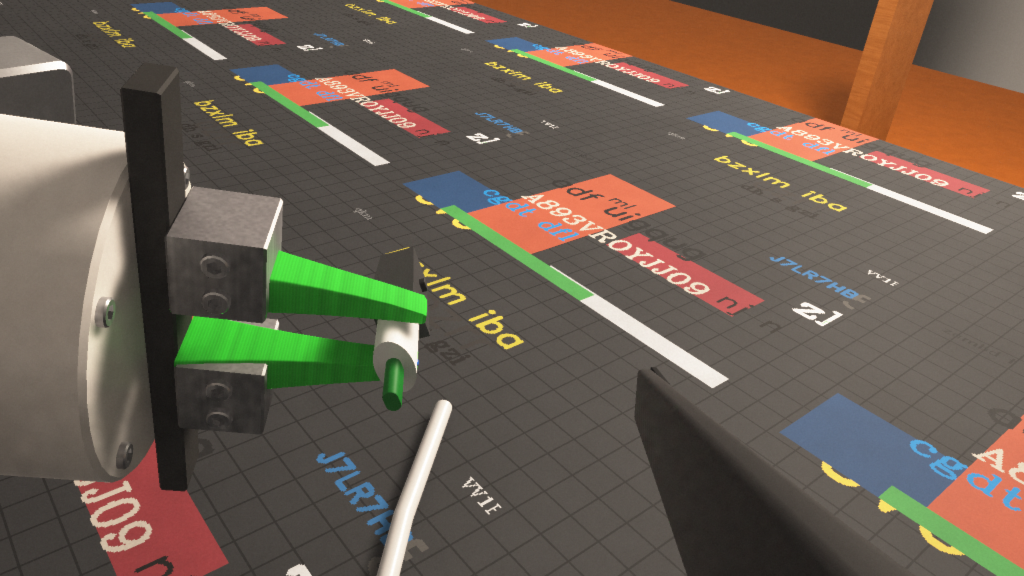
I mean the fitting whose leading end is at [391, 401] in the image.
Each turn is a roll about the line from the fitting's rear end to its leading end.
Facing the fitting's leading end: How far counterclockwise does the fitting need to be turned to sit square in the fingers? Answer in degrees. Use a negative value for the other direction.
-25.3
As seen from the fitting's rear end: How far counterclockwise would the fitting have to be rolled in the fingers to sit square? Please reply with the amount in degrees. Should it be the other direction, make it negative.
25.3
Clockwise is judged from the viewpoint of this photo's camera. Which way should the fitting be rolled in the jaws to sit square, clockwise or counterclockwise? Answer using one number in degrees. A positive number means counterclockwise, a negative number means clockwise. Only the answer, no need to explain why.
-25.3
